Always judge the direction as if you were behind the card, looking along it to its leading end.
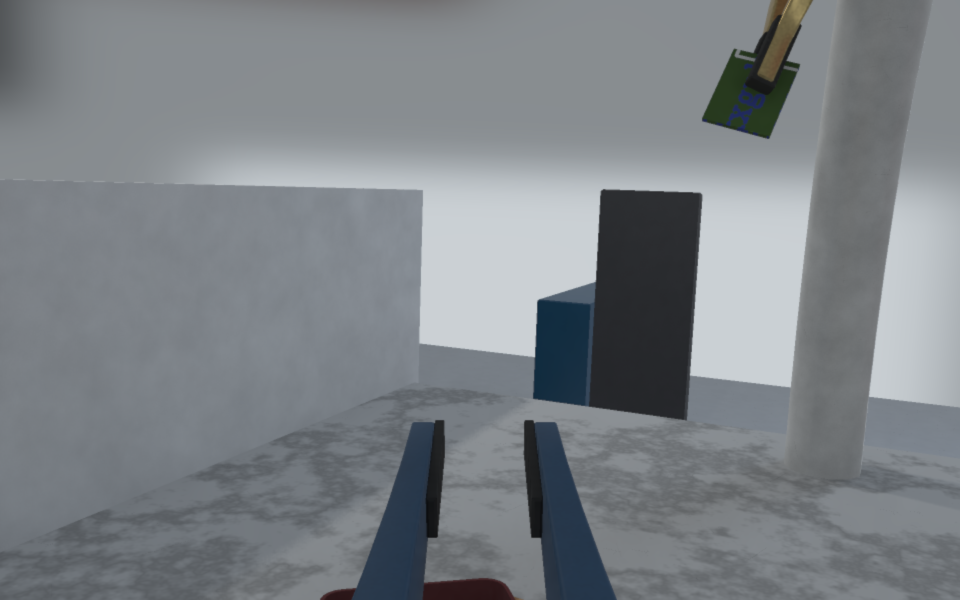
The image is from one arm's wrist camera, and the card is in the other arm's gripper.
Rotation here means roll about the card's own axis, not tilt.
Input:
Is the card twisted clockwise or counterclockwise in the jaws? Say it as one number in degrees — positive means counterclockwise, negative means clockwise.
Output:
-20

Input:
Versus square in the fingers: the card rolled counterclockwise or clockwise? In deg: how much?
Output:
Clockwise, 20°
